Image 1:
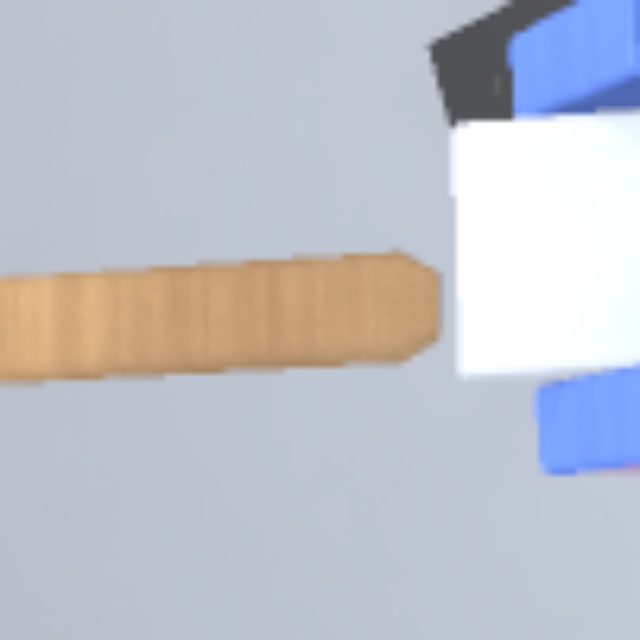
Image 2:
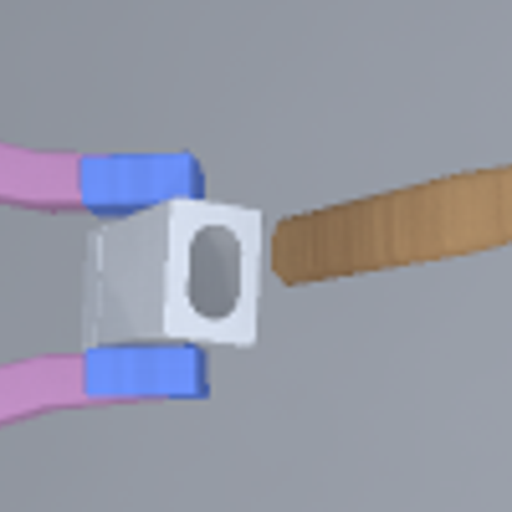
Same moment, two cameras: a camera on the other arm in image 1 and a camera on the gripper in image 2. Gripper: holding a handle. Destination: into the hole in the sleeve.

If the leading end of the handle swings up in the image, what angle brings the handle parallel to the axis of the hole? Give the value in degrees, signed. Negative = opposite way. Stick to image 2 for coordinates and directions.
-1
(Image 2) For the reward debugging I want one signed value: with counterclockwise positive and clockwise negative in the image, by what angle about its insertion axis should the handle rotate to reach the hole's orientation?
-7°
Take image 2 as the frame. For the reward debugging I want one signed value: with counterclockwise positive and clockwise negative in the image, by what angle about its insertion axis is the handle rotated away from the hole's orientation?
7°
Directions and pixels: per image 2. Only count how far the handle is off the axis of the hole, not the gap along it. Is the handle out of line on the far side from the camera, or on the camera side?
On the far side from the camera, 11.7 mm.
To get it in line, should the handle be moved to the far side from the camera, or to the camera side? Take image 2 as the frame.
To the camera side, 11.7 mm.
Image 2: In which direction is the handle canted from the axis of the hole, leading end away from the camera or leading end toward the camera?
toward
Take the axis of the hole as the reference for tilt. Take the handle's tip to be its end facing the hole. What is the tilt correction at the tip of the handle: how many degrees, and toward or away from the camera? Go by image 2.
3° away from the camera
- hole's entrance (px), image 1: [458, 257]
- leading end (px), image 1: [439, 304]
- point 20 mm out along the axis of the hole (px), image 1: [261, 269]
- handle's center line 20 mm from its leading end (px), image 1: [255, 315]
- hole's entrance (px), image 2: [215, 271]
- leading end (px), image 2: [278, 254]
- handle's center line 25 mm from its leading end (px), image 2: [350, 238]
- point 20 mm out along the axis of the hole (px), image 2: [262, 259]
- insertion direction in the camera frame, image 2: [-0.47, -0.03, 0.88]
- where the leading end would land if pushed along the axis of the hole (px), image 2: [272, 255]
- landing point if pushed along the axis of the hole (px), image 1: [462, 303]
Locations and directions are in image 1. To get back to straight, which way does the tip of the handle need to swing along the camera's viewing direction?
Away from the camera
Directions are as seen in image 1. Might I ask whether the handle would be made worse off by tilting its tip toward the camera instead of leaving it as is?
Yes
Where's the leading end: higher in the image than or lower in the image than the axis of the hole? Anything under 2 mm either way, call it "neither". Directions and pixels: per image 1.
lower
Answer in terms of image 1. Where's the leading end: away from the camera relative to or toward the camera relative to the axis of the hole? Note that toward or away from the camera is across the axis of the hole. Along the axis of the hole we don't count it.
away
